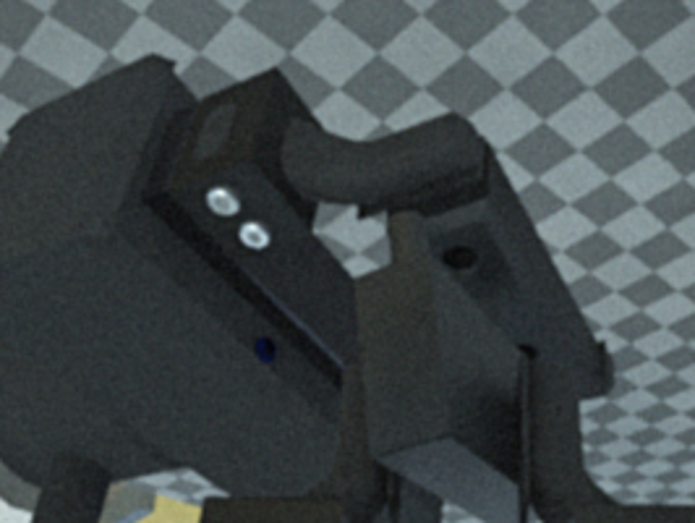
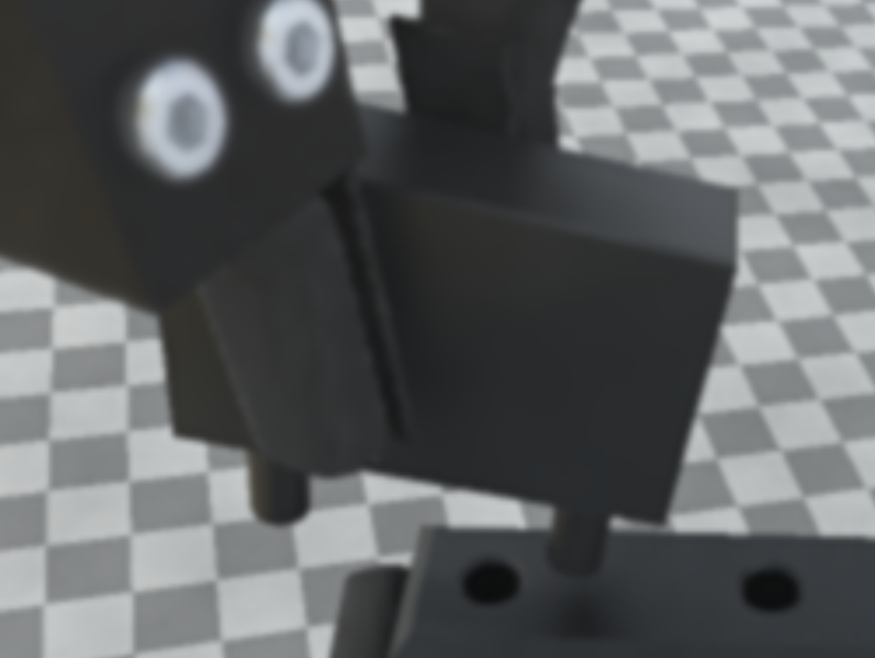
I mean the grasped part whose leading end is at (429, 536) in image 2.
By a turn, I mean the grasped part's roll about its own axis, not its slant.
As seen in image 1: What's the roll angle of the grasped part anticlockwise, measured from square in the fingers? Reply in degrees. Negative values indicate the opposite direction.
25
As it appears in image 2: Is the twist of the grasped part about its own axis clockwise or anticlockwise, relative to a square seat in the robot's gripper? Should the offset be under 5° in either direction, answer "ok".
anticlockwise
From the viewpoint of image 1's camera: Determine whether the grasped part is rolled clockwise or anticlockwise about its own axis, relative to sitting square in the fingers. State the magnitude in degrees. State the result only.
25° anticlockwise
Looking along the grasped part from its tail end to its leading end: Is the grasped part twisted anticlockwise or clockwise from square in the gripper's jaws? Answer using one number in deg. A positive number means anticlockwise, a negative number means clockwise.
25
